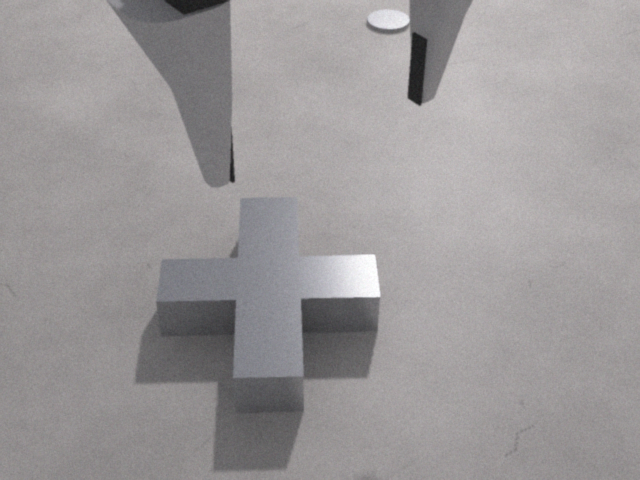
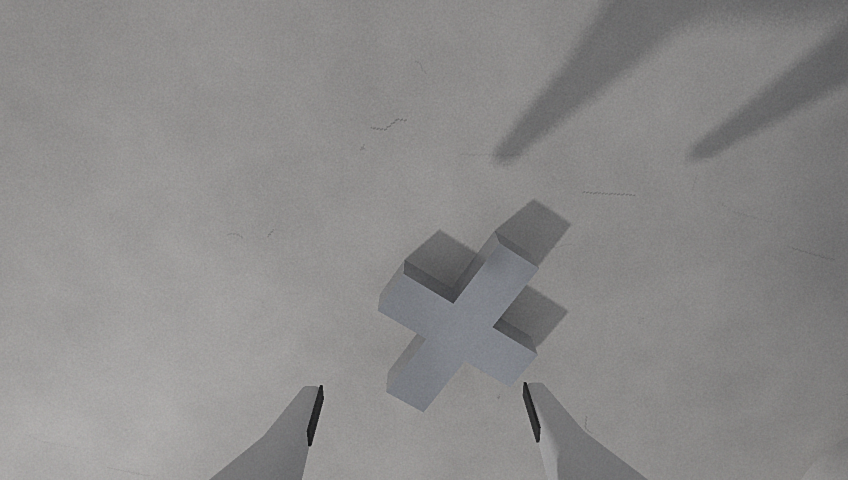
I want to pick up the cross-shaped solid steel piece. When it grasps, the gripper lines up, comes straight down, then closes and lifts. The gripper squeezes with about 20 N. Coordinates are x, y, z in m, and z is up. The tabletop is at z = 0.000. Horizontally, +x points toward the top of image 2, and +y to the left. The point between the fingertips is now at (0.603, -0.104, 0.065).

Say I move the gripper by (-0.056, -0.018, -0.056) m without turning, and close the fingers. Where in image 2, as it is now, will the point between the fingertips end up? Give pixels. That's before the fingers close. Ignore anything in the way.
(462, 419)

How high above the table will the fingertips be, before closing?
0.009 m

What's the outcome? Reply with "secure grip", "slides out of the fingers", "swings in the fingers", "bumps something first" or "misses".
misses
